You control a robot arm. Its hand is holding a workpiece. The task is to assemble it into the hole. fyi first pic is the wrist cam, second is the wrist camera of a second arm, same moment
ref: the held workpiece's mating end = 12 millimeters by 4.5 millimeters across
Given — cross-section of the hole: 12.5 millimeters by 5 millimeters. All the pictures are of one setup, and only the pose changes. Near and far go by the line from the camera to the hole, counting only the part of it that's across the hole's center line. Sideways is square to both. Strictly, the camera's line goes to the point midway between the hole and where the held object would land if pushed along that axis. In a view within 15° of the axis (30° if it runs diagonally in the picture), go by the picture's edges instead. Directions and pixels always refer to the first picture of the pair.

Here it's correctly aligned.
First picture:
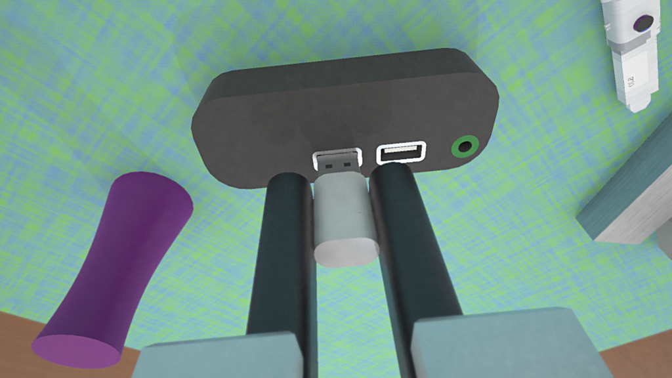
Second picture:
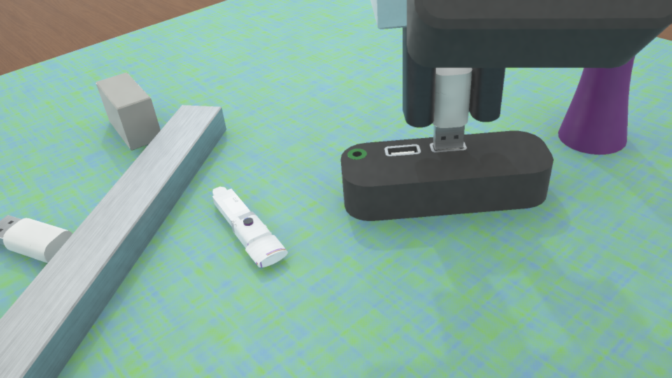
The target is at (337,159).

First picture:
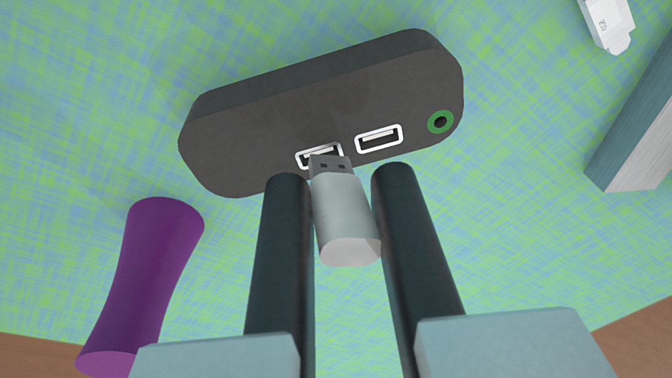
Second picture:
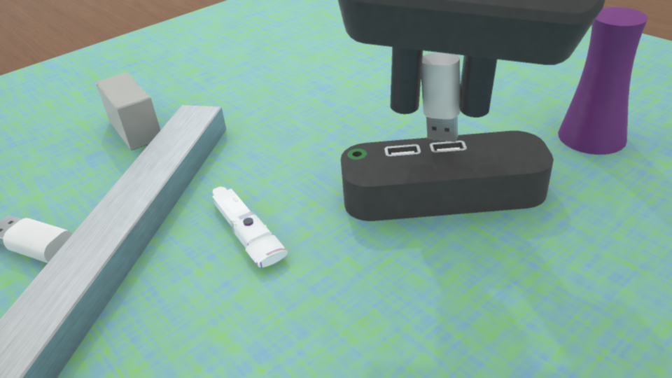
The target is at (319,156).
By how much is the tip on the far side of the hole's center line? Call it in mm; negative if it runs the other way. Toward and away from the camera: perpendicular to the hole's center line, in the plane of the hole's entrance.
-2

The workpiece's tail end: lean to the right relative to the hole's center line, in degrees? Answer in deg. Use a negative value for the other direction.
3.9
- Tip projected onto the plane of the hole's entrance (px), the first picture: (326,150)

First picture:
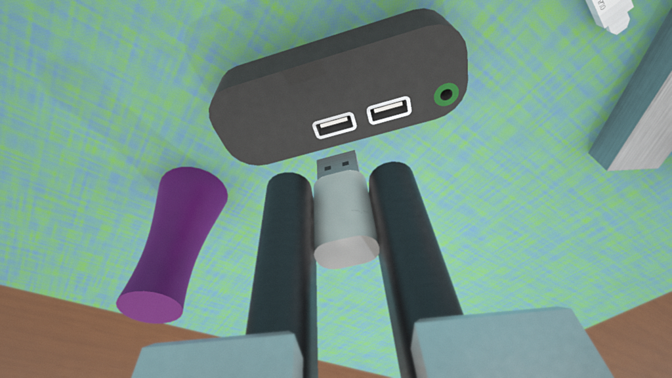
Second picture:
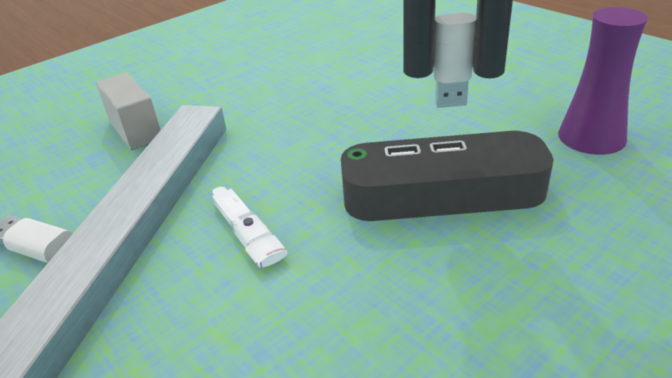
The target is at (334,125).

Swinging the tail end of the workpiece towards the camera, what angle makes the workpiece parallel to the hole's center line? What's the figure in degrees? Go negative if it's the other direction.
-0.2

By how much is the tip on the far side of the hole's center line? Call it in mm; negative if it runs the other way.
0

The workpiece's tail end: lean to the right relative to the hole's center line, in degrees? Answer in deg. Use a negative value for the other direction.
0.0
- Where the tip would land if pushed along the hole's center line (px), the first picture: (334,125)

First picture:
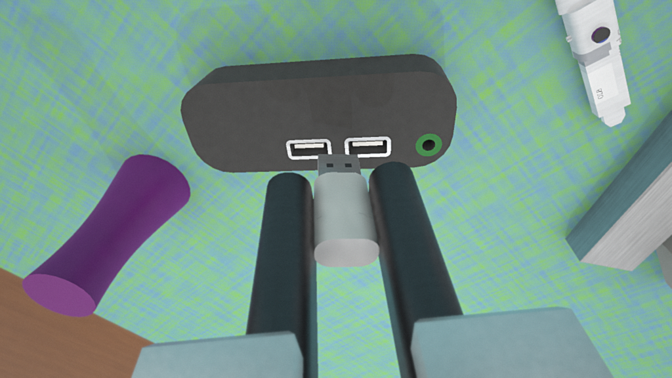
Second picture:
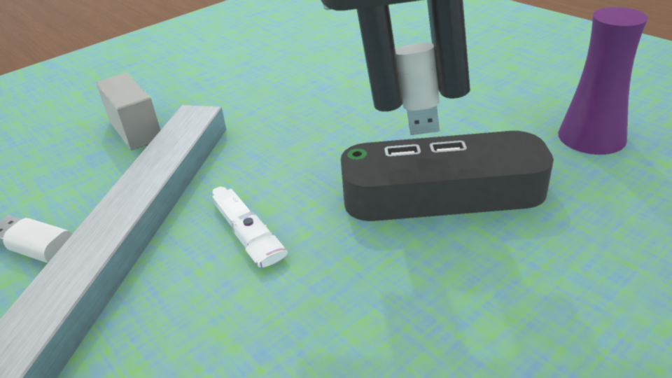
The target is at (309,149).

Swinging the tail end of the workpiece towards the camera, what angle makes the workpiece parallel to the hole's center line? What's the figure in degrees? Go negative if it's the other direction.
3.5

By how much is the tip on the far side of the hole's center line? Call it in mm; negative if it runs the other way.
-4

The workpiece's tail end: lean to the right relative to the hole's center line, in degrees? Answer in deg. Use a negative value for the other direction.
8.3
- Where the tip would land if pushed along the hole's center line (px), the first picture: (339,144)

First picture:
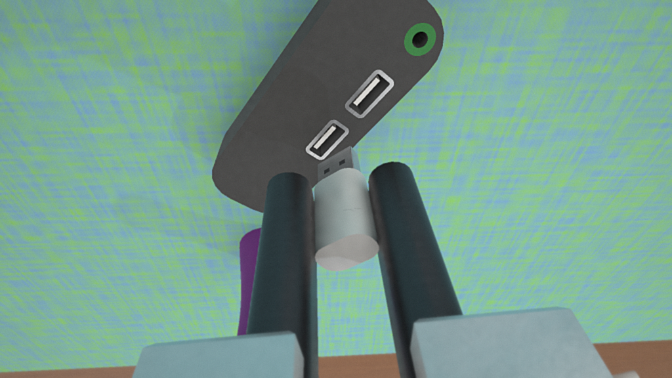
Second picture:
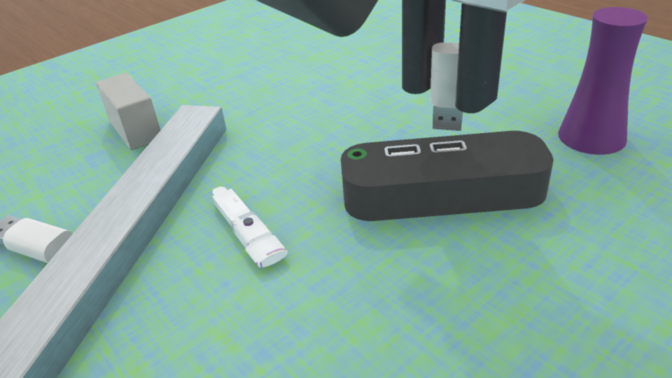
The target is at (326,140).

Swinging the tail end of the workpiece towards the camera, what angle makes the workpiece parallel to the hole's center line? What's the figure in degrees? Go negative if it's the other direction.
0.3

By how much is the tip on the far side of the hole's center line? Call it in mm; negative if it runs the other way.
3

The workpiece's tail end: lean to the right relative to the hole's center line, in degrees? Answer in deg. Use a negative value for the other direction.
0.0
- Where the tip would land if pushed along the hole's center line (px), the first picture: (336,146)

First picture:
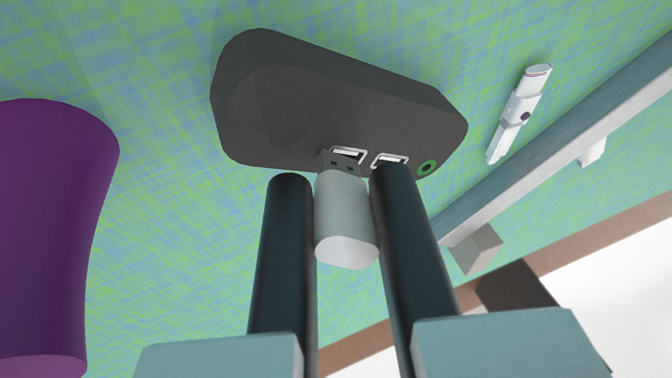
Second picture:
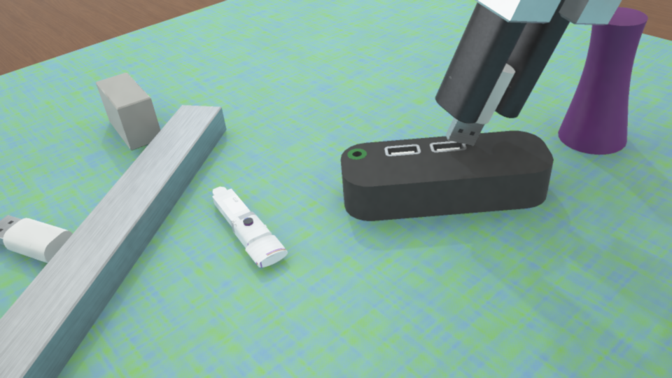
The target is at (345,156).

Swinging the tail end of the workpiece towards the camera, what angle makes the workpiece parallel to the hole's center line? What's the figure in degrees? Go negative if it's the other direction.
-16.0

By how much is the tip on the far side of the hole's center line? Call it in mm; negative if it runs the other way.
-4

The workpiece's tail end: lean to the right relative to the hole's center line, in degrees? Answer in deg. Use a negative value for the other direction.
-12.9
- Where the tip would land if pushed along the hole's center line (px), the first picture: (334,153)
